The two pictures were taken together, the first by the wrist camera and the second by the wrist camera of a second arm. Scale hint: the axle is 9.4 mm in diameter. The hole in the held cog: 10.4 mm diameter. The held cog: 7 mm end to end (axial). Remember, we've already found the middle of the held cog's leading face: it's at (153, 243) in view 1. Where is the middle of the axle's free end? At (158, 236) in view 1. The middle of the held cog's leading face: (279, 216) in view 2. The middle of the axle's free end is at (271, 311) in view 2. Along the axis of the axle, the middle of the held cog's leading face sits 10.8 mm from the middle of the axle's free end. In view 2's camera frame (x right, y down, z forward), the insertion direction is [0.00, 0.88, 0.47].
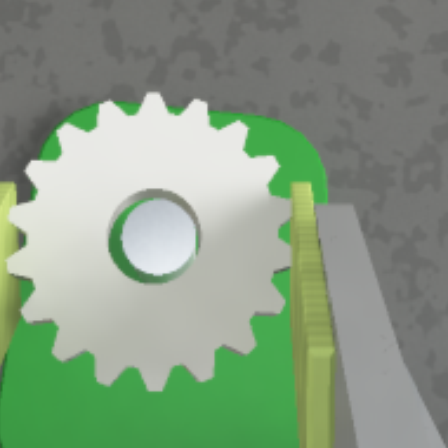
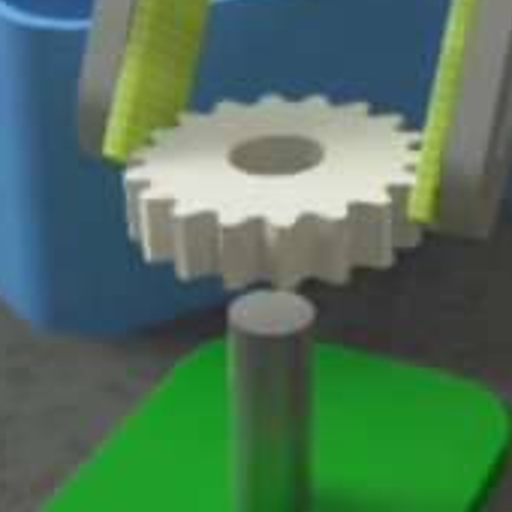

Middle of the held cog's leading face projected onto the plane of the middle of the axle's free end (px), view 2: (279, 303)
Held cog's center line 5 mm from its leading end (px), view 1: (154, 238)
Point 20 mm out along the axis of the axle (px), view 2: (271, 146)
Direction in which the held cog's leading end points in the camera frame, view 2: [0.05, 0.89, 0.45]
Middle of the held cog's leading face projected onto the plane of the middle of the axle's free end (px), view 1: (156, 252)

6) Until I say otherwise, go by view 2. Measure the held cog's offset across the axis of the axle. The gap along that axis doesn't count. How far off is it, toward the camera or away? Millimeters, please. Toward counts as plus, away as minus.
-1.9 mm

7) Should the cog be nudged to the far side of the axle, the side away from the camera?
No

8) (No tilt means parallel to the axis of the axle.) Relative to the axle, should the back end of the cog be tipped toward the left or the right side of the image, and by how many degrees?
Toward the right side, 3 degrees

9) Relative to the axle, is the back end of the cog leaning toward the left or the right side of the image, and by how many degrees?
Toward the left side, 3 degrees
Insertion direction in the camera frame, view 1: [-0.05, 0.34, 0.94]

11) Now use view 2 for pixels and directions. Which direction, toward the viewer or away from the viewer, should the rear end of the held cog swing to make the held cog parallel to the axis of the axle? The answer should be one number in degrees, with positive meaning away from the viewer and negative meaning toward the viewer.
-1
